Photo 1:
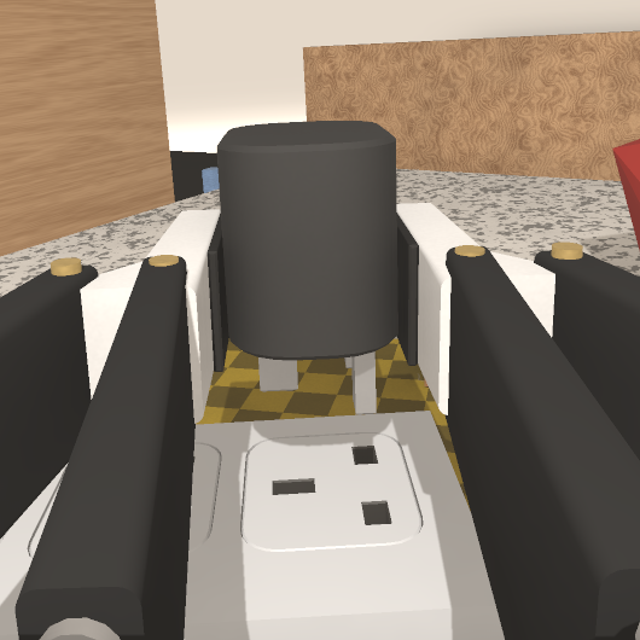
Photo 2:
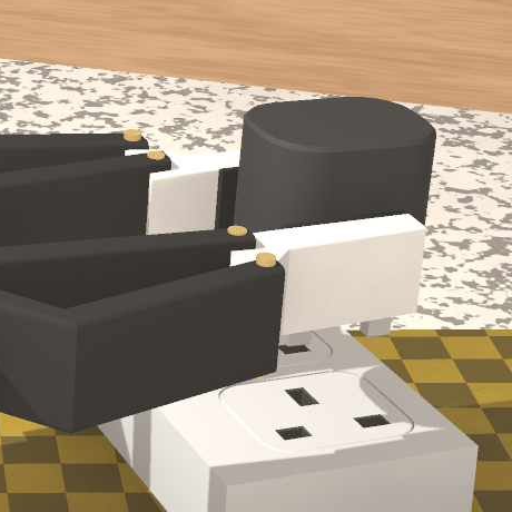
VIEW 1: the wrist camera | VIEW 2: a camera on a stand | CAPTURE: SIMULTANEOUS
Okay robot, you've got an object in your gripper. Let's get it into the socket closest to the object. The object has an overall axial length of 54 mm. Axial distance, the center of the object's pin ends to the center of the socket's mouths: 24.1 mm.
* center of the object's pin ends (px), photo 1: (314, 386)
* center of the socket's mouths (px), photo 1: (327, 484)
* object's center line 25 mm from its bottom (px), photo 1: (309, 273)
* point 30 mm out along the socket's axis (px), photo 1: (320, 359)
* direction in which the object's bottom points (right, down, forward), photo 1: [0.04, 0.98, 0.21]
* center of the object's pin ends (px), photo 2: (317, 321)
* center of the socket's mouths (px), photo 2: (315, 409)
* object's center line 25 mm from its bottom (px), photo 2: (327, 231)
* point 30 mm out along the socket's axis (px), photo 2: (324, 303)
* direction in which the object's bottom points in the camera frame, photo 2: [-0.04, 0.94, 0.33]
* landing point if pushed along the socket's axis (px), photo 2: (310, 407)
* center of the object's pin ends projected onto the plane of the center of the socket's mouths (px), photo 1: (319, 486)
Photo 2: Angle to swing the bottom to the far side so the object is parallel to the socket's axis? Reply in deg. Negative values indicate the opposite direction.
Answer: 0
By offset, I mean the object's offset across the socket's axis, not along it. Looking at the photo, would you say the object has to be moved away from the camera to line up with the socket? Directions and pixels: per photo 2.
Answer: No
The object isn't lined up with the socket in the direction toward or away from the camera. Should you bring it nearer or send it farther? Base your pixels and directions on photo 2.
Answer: Nearer
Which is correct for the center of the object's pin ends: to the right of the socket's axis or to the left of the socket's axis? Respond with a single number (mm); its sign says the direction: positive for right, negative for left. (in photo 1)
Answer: -2
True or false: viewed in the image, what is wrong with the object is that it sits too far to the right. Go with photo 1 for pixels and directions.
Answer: False
